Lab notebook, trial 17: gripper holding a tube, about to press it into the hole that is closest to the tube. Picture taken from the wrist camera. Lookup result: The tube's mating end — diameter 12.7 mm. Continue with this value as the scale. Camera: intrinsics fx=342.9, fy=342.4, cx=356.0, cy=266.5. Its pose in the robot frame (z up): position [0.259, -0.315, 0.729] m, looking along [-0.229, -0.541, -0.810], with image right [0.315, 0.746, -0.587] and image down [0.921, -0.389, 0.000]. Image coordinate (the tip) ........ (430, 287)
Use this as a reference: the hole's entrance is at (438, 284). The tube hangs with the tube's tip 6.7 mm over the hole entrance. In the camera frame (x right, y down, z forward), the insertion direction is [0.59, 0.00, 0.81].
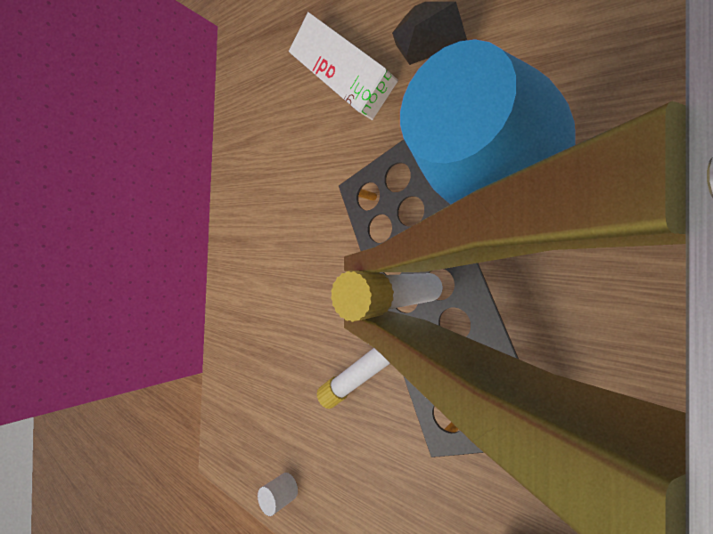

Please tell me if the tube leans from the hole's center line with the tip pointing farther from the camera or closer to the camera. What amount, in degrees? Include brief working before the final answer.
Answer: If it were straight, the tube would be seen about 24° from end-on
It's seen about 24° from end-on
Its tail end leans 24 - 24 = 0°
Final answer: 0°
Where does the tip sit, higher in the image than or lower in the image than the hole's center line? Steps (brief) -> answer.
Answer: Tip at (430, 287), hole at (438, 284)
Gap along the axis ≈ 6.7 mm
Pushed straight in, it lands at (435, 286)
Its miss has a component of 1.7 px down in the image
Scale that way ≈ 2.12 px/mm
Offset = 1.7 / 2.12 = 0.8 mm
Final answer: lower
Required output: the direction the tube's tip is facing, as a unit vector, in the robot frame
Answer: [0.00, 0.00, -1.00]
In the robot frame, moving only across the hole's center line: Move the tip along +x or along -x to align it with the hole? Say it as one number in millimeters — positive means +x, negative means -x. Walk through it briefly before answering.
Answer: Move down in the image ≈ -0.8 mm, along [0.97, -0.26, 0.00]
Move farther from the camera ≈ -1.5 mm, along [-0.26, -0.97, 0.00]
x: -0.8 × 0.97 + -1.5 × -0.26 = -0.4 mm
Final answer: -0.4
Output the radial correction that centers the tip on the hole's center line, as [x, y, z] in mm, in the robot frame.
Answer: [-0.4, 1.7, 0.0]
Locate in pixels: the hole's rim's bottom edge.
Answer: (440, 300)
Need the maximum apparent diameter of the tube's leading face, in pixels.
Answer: 25
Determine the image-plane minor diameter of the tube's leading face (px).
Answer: 23
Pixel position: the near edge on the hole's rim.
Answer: (454, 282)
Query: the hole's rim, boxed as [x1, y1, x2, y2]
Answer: [423, 268, 454, 300]
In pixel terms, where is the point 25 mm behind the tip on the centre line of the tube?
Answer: (404, 290)
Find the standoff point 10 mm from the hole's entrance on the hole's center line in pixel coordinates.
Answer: (429, 285)
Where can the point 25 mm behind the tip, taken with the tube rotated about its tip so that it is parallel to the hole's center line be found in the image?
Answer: (404, 290)
